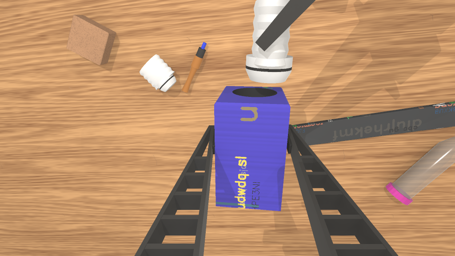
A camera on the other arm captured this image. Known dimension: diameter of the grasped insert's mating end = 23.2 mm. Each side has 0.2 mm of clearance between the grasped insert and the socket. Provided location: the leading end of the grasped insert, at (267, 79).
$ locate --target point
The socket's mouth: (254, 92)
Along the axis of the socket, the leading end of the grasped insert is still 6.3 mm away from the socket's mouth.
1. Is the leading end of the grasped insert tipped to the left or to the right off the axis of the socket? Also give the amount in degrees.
left, 1°

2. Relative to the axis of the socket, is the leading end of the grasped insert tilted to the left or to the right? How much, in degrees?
left, 1°

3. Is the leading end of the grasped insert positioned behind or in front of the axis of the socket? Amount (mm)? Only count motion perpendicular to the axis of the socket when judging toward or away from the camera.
Can't tell exactly from this view: probably between 4.0 mm in front and 7.0 mm behind. I'd look again from closer, or from another side.

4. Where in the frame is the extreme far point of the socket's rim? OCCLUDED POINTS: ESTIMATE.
(255, 87)

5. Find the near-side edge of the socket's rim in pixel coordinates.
(253, 97)

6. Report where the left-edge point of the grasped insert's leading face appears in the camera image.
(249, 78)

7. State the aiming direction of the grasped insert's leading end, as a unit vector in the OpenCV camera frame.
[-0.02, 0.93, 0.37]

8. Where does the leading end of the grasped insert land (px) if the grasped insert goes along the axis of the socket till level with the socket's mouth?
(266, 91)
